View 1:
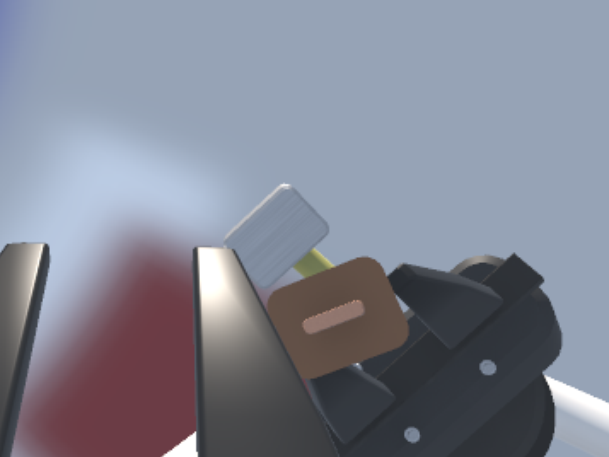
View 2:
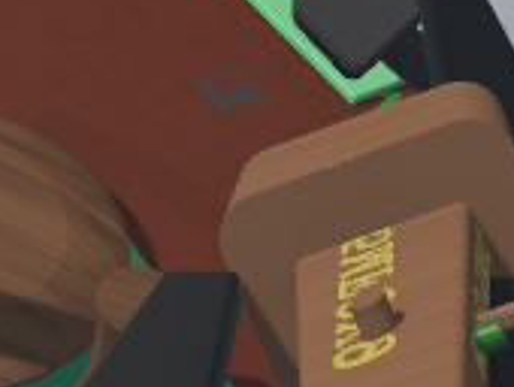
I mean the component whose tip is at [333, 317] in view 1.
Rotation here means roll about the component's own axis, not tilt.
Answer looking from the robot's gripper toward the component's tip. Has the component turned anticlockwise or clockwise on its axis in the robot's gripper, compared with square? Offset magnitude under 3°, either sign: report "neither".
anticlockwise
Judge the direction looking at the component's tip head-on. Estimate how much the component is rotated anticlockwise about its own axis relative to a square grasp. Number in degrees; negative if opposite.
-21
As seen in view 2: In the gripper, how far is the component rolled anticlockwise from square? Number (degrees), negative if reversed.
21
